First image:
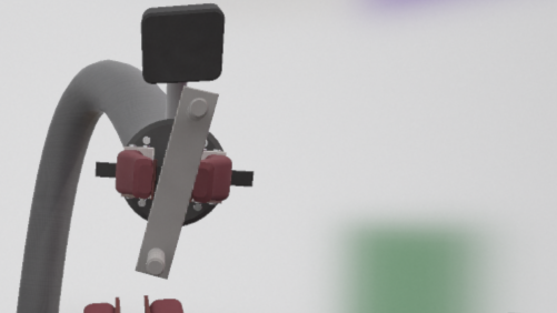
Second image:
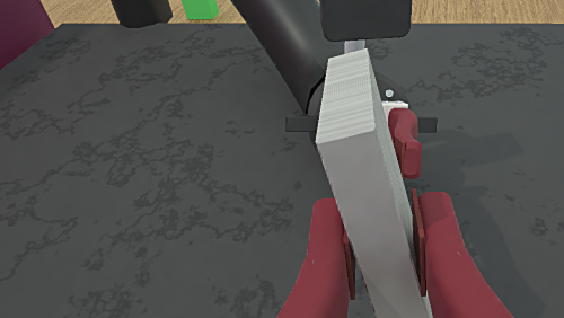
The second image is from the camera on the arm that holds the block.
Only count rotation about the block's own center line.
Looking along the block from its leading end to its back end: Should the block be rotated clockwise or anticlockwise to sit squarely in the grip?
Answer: Anticlockwise
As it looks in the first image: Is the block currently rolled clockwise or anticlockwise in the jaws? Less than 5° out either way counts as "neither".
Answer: Clockwise
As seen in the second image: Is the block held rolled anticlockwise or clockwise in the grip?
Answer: Anticlockwise
